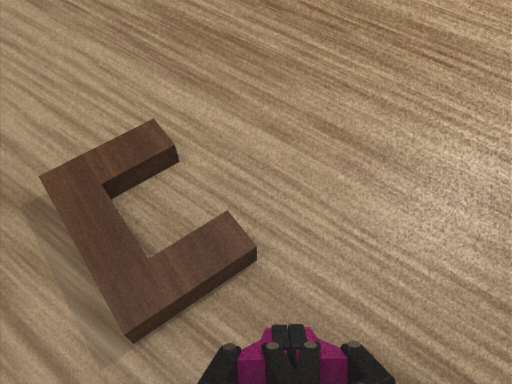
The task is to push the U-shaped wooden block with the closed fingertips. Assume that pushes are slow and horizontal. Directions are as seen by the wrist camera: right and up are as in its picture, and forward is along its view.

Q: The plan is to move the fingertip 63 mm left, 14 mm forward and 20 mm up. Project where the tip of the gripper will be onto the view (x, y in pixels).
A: (140, 286)

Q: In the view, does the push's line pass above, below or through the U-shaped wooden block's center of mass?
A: Below it

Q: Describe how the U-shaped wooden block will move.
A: It slides, and turns clockwise by about 15° (seen from above).
